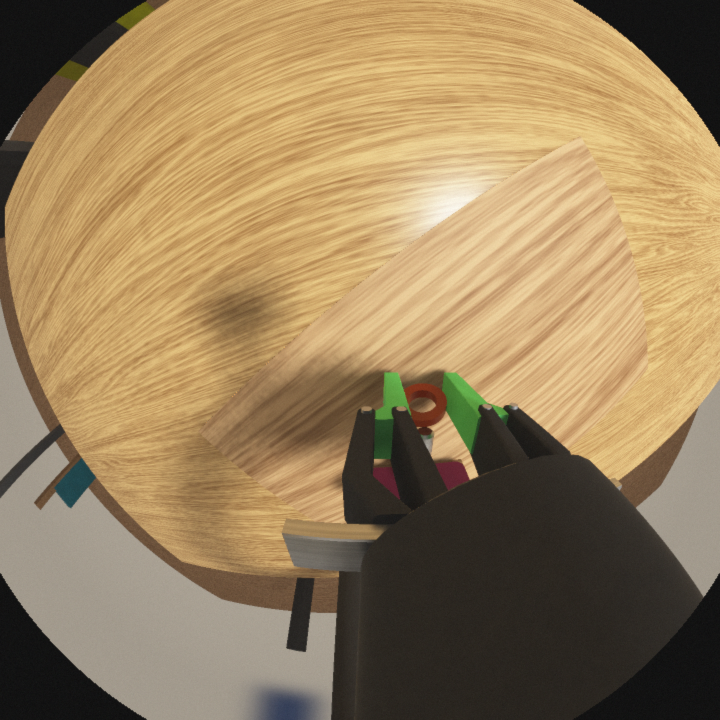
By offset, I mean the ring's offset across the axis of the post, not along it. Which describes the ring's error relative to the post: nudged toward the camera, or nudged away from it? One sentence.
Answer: It's nudged away from the camera.
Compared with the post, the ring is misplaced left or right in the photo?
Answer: Left
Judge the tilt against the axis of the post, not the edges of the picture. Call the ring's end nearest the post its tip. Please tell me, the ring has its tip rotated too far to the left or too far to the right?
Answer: Too far to the right.
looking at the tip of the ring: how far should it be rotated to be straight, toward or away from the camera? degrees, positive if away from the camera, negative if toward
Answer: -18°
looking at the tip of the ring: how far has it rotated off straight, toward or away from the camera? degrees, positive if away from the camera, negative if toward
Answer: +18°
